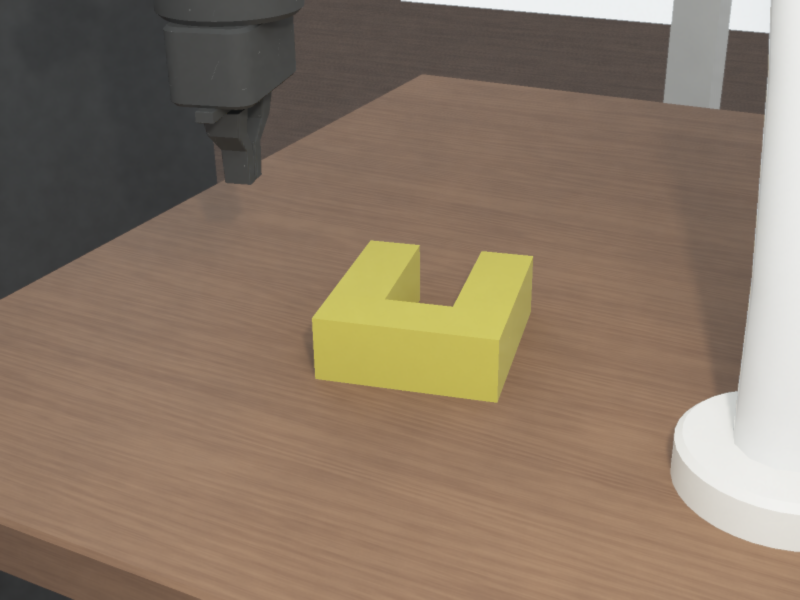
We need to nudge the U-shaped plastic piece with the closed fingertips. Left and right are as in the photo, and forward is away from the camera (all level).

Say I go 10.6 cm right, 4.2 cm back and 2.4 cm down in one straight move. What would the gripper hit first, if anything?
Nothing
